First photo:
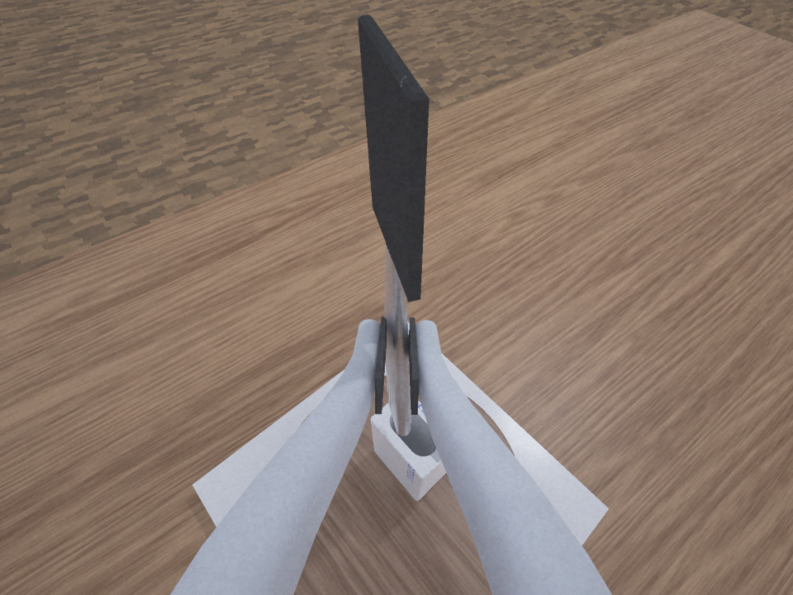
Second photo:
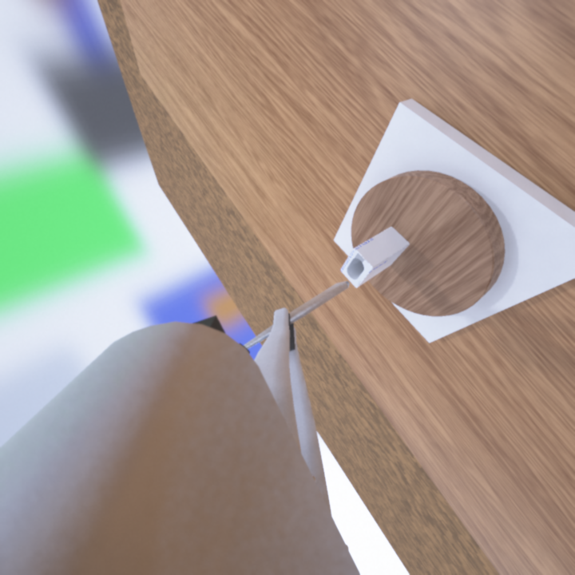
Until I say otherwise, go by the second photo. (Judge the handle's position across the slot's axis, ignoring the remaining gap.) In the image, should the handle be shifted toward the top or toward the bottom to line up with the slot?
Toward the top

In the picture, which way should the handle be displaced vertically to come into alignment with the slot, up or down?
Up

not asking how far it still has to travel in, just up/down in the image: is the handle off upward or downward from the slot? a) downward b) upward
a

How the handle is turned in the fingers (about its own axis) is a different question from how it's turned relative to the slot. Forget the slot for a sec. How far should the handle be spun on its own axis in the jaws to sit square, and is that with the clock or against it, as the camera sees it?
16 degrees with the clock

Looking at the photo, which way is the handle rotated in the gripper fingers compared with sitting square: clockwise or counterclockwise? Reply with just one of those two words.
counterclockwise

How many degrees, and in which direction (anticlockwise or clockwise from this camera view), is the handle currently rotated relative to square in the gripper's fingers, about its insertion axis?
16°, anticlockwise

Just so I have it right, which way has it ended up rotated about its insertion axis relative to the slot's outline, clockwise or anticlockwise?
Clockwise

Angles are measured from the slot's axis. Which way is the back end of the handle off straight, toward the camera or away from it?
Away from the camera, by 3°.

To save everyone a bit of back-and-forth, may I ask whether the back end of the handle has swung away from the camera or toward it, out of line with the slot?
Away

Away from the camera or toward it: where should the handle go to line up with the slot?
Toward it

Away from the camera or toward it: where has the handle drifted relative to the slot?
Away from it

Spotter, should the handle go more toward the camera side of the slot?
Yes
